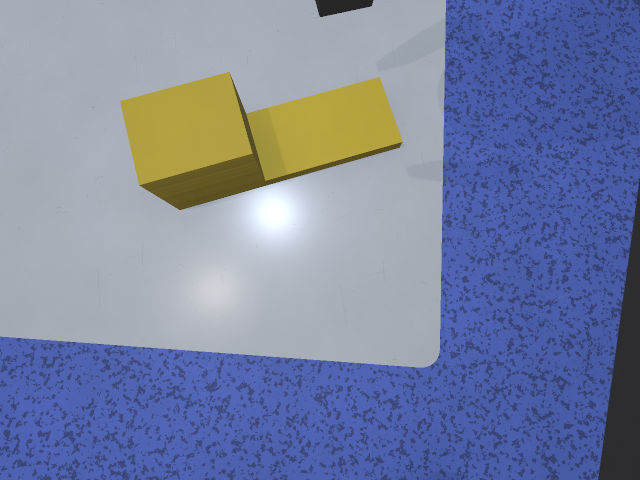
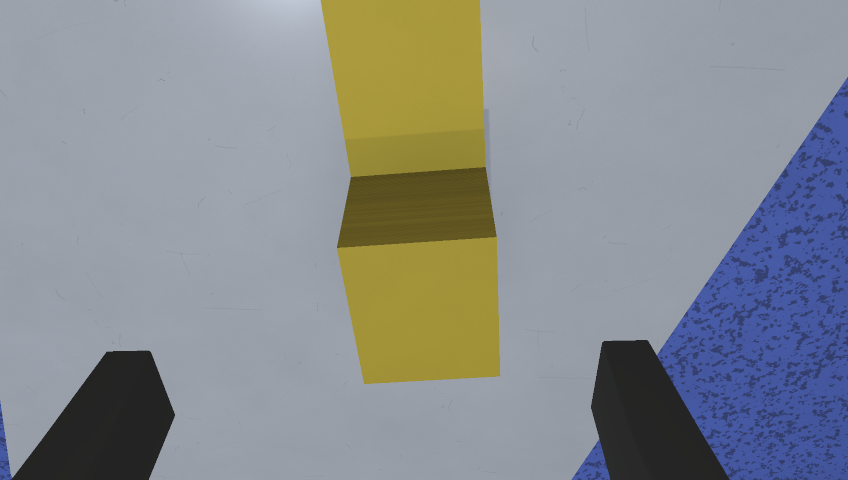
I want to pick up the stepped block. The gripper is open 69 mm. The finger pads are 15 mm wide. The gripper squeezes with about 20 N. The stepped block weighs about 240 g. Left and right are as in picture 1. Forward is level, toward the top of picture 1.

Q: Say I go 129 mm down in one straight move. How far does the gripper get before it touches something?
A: All the way
